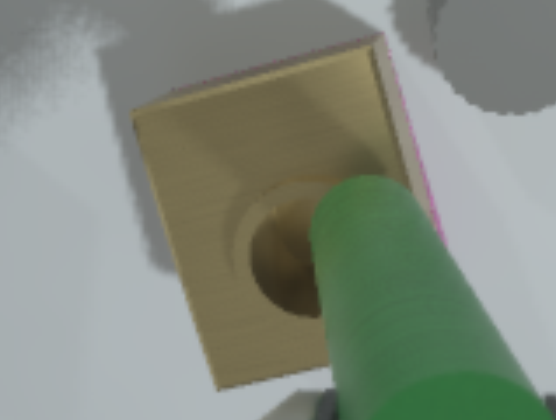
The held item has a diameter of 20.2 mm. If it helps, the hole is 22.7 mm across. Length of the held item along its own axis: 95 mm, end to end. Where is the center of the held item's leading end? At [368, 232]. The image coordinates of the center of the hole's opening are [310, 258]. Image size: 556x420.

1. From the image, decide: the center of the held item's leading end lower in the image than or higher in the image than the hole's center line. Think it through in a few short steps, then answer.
Leading end at [368, 232], hole at [310, 258]
Gap along the axis ≈ 9.5 mm
Pushed straight in, it lands at [372, 220]
Its miss has a component of 38.6 px toward the top of the picture
Scale that way ≈ 5.37 px/mm
Offset = 38.6 / 5.37 = 7.2 mm
So: higher
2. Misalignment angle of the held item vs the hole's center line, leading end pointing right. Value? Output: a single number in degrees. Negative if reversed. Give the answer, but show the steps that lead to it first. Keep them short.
Leading end at [368, 232]
50 mm back along its center line: [402, 322]
If it were straight, that would be at [341, 323]
The difference has a component of 60.8 px right
At about 7.69 px/mm, that's 60.8 / 7.69 = 7.9 mm
Its tail end leans asin(7.9 / 50) = 9° that way, so its leading end points left
So: -9
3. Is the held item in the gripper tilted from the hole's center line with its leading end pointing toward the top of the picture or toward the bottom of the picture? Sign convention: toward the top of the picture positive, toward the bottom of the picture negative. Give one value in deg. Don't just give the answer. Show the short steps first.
Leading end at [368, 232]
50 mm back along its center line: [402, 322]
If it were straight, that would be at [341, 323]
The difference has a component of 0.8 px toward the bottom of the picture
At about 7.3 px/mm, that's 0.8 / 7.3 = 0.1 mm
Its tail end leans asin(0.1 / 50) = 0° that way
So: 0
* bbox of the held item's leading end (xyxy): [310, 175, 426, 288]
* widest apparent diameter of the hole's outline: 124 px
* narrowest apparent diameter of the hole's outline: 118 px
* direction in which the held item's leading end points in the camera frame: [-0.16, -0.13, 0.98]
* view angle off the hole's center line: 16 degrees
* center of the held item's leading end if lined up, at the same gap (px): [304, 272]
